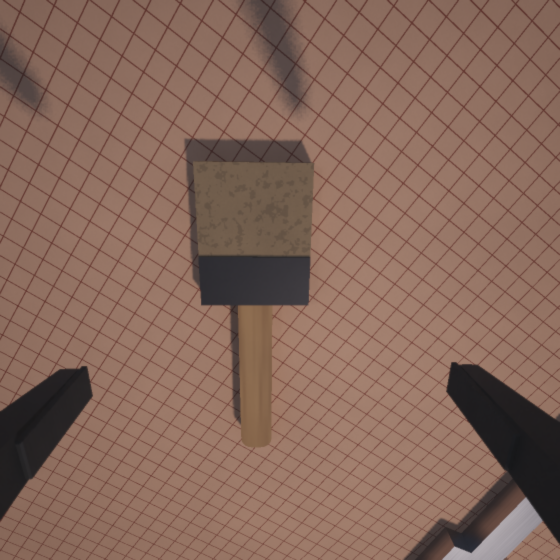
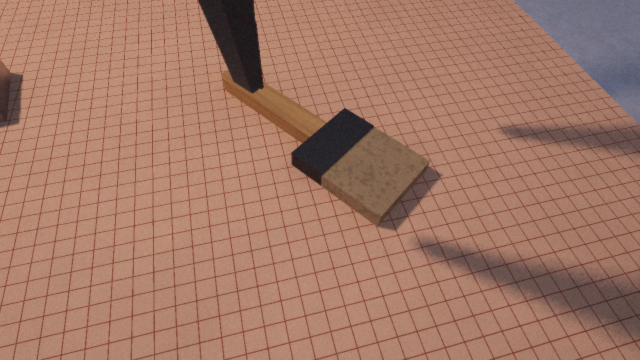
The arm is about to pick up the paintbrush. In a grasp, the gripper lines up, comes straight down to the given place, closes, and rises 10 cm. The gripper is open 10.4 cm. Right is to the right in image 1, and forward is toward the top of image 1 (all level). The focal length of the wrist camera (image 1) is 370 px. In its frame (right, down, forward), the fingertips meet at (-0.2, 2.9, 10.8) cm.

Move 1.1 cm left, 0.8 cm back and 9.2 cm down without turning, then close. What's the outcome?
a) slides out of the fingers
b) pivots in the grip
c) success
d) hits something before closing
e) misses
c

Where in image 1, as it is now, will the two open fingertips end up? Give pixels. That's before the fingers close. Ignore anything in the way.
(153, 292) and (348, 291)

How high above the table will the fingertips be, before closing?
0.6 cm
